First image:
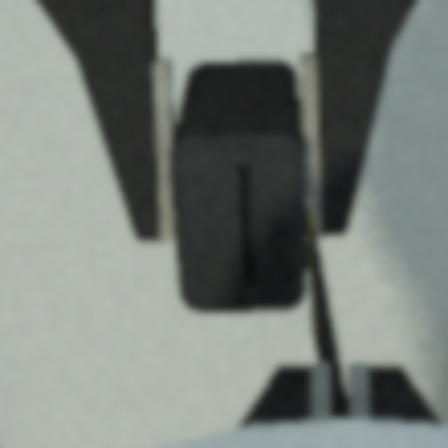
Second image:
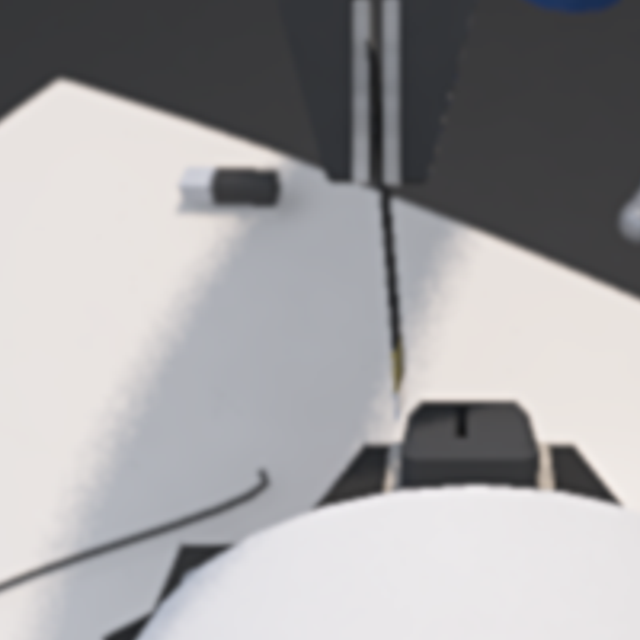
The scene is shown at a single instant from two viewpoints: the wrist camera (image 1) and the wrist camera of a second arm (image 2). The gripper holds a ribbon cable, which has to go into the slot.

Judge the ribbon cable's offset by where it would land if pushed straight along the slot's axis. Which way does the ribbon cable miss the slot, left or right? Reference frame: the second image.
left

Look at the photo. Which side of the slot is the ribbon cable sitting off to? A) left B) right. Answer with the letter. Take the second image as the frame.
A

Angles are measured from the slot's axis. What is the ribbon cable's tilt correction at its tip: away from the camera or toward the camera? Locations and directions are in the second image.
The tip needs 2° away from the camera.

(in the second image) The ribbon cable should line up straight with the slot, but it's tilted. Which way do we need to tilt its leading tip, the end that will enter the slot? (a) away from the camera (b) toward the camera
a

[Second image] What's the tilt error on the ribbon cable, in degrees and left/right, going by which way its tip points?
3° right

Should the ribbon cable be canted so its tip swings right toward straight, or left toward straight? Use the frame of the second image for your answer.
Left

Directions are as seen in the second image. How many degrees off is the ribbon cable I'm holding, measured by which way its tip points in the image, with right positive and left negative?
3°

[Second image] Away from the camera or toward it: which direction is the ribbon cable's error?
Away from the camera.
